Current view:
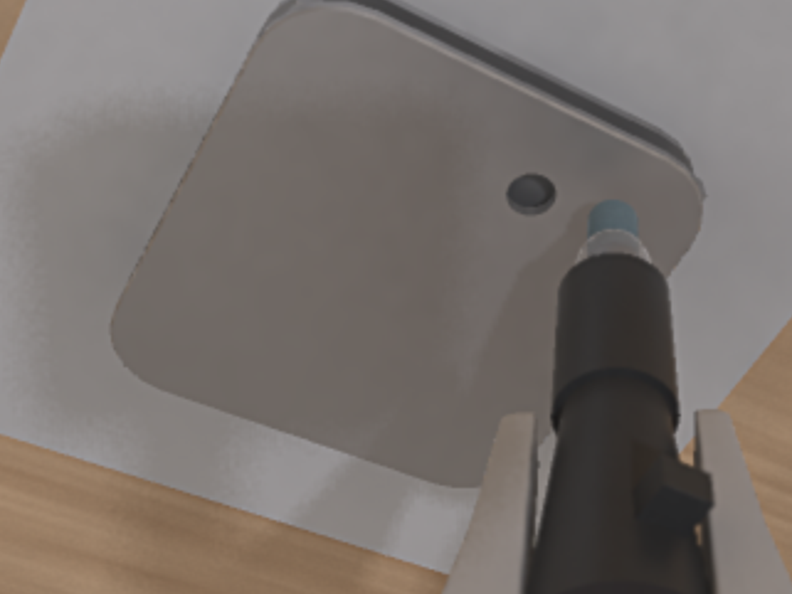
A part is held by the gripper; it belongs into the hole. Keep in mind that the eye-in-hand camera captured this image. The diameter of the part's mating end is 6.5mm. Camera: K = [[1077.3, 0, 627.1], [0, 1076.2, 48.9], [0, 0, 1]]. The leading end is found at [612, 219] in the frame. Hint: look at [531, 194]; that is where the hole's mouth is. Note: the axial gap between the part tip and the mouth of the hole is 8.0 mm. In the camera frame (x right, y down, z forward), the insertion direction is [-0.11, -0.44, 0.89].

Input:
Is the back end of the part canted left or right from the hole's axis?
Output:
left
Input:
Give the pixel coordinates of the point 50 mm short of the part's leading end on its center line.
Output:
[617, 548]
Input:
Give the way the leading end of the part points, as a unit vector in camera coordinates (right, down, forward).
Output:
[-0.02, -0.44, 0.90]
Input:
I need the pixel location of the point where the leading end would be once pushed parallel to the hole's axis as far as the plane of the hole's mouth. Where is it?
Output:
[607, 185]
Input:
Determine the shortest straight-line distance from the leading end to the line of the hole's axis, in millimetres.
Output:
10.4 mm
